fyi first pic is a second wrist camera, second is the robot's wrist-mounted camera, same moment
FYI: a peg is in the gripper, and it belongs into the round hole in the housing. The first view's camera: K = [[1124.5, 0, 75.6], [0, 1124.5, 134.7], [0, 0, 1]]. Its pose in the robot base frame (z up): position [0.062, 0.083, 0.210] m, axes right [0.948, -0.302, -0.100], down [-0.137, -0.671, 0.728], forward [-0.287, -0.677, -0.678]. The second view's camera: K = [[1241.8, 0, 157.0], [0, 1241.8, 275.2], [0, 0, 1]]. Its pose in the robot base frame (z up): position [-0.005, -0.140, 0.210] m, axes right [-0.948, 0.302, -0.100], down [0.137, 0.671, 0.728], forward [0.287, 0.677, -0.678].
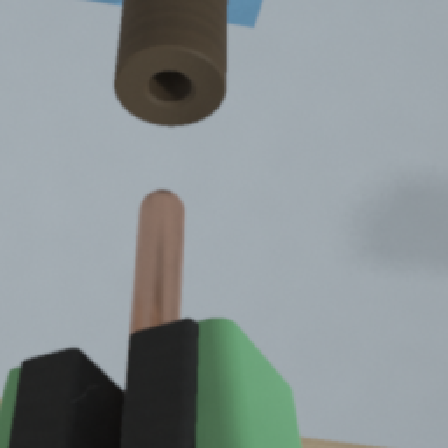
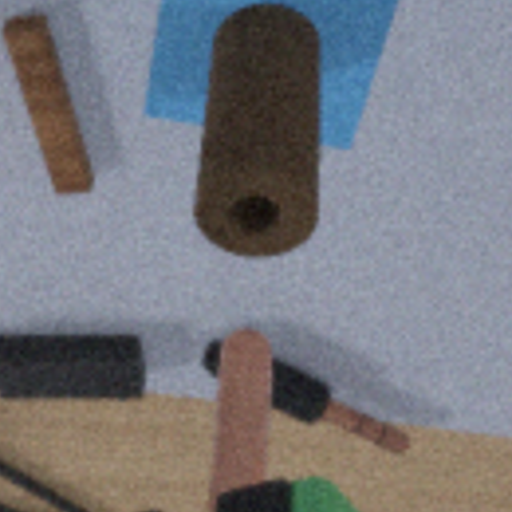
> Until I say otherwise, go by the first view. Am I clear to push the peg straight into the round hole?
Yes. It's lined up and straight, so slide it straight in.
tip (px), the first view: (163, 195)
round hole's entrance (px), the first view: (169, 89)
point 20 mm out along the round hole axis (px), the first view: (163, 192)
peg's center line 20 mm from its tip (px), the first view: (155, 318)
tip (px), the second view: (247, 334)
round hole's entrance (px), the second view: (255, 216)
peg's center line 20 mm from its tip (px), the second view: (238, 471)
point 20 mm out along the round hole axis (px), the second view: (248, 330)
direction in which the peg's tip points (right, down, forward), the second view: [0.10, -0.73, 0.68]
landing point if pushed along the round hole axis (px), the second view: (255, 217)
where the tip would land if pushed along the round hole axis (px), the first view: (169, 88)
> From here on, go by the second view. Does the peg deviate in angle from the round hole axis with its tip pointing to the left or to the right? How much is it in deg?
0°
